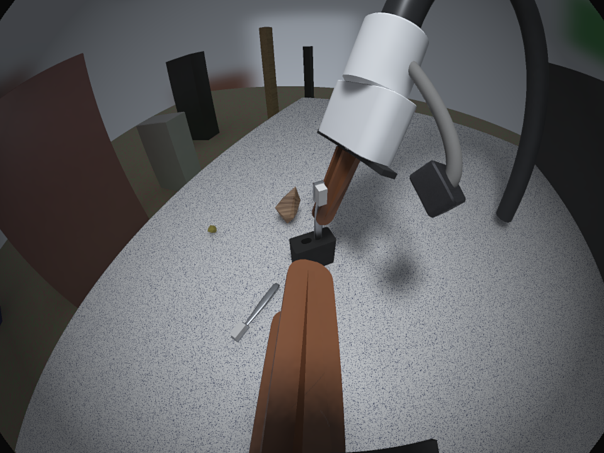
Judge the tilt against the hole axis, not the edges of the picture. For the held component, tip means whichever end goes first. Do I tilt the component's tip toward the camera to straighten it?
Yes.
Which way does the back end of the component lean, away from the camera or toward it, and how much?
Toward the camera, 6 degrees.
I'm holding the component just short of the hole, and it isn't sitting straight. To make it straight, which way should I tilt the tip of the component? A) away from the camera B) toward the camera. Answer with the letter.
B
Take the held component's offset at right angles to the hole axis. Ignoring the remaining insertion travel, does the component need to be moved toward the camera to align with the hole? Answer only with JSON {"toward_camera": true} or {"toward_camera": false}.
{"toward_camera": true}
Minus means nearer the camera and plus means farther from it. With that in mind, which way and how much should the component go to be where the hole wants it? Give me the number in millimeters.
-3 mm
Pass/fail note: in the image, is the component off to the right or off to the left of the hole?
Off to the right
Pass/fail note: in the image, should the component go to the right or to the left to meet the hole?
To the left
